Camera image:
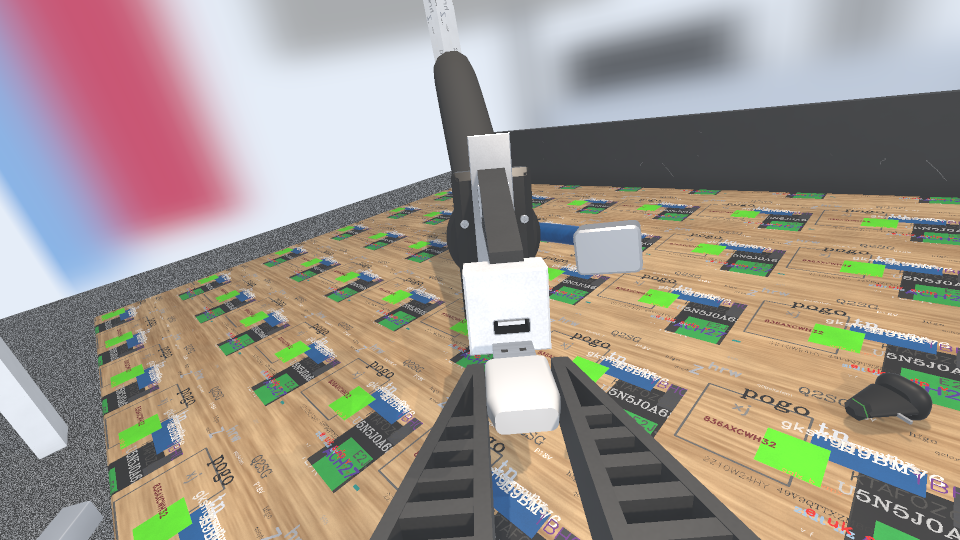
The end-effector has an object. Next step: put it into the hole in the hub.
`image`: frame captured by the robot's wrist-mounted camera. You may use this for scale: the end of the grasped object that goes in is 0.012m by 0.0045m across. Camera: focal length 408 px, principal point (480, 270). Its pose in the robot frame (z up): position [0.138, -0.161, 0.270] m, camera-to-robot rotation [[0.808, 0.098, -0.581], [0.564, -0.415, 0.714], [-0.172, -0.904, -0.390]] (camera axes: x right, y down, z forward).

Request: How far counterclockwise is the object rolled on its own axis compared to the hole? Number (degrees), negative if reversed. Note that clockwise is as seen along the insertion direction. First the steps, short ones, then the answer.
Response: Across its tip, its midline runs from (492, 350) to (532, 346)
Matched to the hole, that would run from (492, 350) to (532, 346)
So it's rolled about 0°
So: 0

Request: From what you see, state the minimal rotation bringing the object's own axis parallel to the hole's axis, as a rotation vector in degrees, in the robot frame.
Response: [0, 0, 0]

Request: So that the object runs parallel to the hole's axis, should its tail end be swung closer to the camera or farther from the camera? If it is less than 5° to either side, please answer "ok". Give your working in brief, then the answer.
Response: Tip at (512, 348)
30 mm back along its center line: (523, 406)
If it were straight, that would be at (523, 406)
The difference has a component of 0.0 px closer to the camera
At about 3.8 px/mm, that's 0.0 / 3.8 = 0.0 mm
Its tail end leans asin(0.0 / 30) = 0° that way
So: ok

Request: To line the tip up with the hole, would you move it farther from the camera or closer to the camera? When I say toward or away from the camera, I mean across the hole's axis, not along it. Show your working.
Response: Tip at (512, 348), hole at (511, 326)
Gap along the axis ≈ 21.1 mm
Pushed straight in, it lands at (507, 321)
Its miss has a component of 5.3 px closer to the camera
Scale that way ≈ 2.64 px/mm
Offset = 5.3 / 2.64 = 2.0 mm
So: Farther

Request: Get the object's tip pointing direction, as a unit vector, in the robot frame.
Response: [-0.60, 0.79, -0.14]

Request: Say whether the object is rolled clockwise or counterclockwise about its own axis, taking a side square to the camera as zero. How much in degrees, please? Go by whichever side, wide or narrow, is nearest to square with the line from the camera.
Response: Clockwise, 7°

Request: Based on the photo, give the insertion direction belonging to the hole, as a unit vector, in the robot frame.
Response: [-0.60, 0.79, -0.14]

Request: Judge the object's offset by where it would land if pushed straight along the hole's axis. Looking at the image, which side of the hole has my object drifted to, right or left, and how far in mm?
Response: Left, 1.3 mm
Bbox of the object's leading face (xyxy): [492, 340, 532, 356]
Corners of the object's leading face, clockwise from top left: (492, 343), (531, 340), (532, 353), (493, 356)
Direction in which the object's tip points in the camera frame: [-0.01, -0.26, 0.97]
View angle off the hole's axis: 23°
